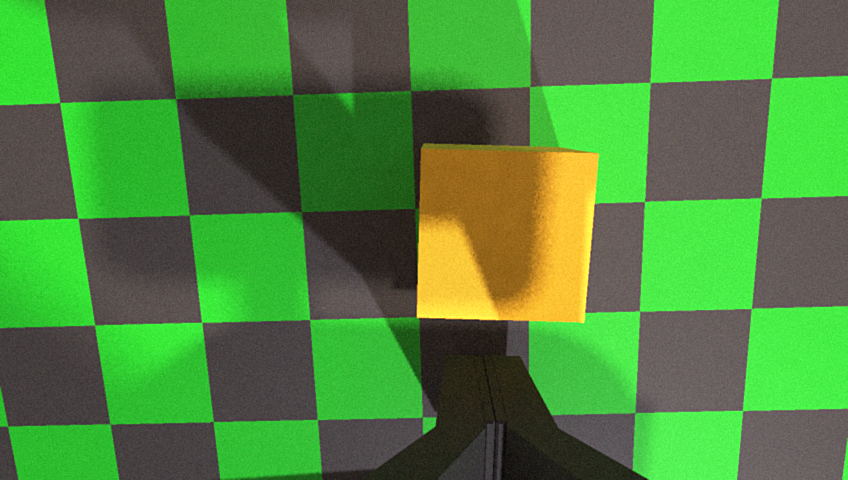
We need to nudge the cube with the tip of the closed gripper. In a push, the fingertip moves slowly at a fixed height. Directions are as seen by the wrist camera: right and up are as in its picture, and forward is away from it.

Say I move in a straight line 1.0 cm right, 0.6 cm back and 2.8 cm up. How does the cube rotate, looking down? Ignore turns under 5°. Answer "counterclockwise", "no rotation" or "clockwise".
counterclockwise

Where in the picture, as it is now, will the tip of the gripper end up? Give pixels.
(539, 256)

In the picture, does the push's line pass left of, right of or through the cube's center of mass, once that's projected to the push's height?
Right of it

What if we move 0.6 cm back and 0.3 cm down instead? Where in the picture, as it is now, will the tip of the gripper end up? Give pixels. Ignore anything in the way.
(484, 423)

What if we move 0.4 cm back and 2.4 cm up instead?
(483, 276)
